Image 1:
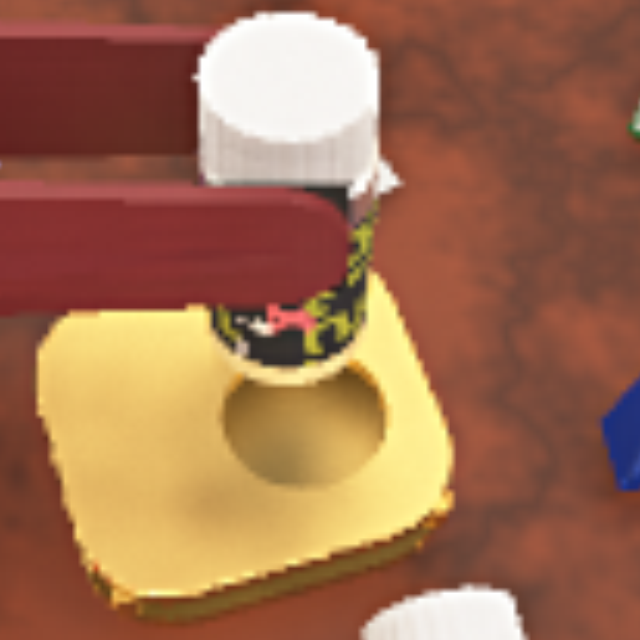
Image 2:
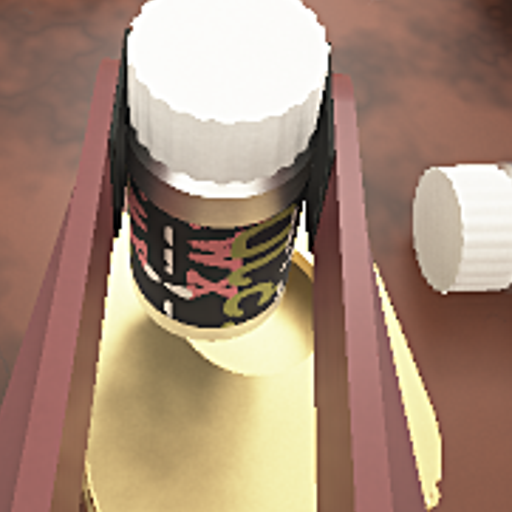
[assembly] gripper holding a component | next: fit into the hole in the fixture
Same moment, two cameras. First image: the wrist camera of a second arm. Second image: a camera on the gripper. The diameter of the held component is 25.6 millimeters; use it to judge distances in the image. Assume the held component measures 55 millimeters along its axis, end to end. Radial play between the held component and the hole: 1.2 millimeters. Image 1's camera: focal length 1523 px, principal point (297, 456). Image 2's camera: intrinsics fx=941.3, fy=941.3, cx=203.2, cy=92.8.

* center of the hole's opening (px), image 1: (304, 414)
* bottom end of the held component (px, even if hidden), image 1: (286, 328)
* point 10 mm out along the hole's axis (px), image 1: (305, 384)
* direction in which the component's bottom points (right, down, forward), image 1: [-0.01, 0.54, 0.84]
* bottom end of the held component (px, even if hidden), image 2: (208, 274)
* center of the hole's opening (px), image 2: (251, 299)
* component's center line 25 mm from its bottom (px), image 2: (215, 188)
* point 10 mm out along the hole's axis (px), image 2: (261, 272)
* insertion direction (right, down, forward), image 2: [-0.13, 0.64, 0.76]
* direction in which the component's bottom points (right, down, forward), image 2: [-0.04, 0.65, 0.76]
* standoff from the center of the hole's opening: 12.4 mm
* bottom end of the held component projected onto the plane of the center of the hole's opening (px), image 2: (198, 309)
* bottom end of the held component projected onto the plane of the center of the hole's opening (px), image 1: (285, 366)

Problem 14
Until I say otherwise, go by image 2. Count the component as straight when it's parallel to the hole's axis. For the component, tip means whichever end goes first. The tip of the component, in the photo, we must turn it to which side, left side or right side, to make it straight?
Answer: left

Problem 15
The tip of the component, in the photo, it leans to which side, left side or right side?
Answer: right

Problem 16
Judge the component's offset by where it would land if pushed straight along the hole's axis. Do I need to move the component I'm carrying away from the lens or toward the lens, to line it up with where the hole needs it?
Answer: I need to move it away from the lens.

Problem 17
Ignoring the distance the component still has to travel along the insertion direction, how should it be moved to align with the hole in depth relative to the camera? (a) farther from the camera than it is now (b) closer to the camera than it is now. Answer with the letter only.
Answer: a

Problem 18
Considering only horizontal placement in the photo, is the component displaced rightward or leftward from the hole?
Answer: It's displaced leftward.

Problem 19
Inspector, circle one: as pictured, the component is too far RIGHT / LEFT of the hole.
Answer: Left
